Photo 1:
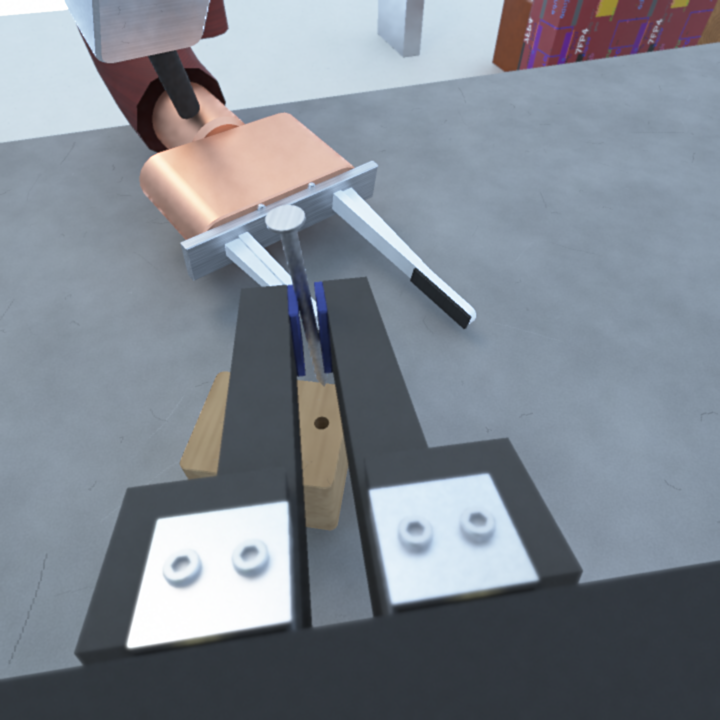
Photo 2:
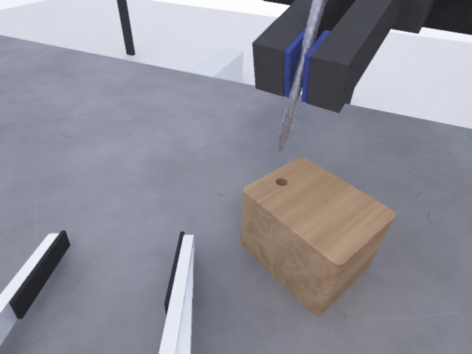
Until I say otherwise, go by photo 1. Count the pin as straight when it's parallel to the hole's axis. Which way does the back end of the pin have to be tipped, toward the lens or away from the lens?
Away from the lens

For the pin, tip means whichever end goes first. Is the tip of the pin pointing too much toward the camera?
No

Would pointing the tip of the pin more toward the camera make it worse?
No

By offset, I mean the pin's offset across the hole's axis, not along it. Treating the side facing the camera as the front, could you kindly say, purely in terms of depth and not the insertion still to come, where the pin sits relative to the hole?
Behind it

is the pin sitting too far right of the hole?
yes

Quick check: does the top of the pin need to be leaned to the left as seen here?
No.

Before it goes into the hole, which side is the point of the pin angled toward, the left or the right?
It's angled toward the right.

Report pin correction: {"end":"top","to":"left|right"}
{"end":"top","to":"right"}
